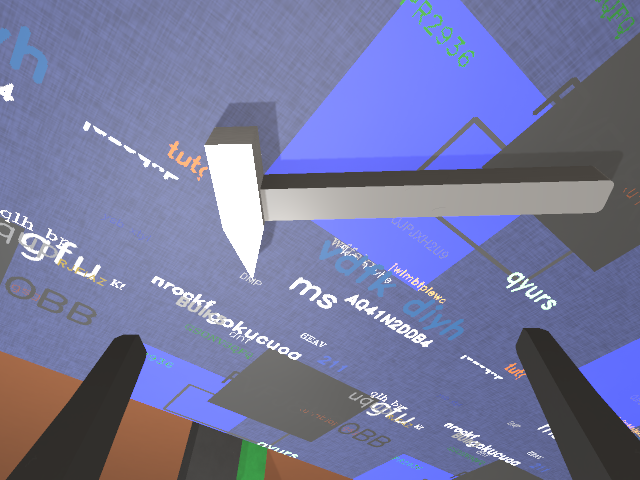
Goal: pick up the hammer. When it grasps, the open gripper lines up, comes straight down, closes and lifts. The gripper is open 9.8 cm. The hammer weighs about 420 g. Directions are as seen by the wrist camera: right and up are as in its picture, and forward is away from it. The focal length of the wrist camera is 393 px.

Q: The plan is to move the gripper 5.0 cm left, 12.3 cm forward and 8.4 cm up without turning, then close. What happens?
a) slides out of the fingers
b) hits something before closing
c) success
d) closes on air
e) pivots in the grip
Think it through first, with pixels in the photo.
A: Open fingertips: [152, 141] and [322, 137]
Their height above the table: 0.6 cm
Way in: clear.
The fingers overlap it by 1.9 cm from their tips.
Width at the pads: 2.4 cm
Once gripped, the pads press on it head-on.
Weight: about 420 g
Center of mass: [265, 195], 3.7 cm horizontally from the middle of where it's gripped
The pads can hold that.
Answer: c

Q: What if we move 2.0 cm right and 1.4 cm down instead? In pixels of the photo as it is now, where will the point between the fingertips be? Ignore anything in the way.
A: [407, 393]

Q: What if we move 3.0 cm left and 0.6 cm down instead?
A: [215, 362]

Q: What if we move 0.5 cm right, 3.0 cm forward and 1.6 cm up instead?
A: [341, 268]

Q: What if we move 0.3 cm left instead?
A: [319, 340]
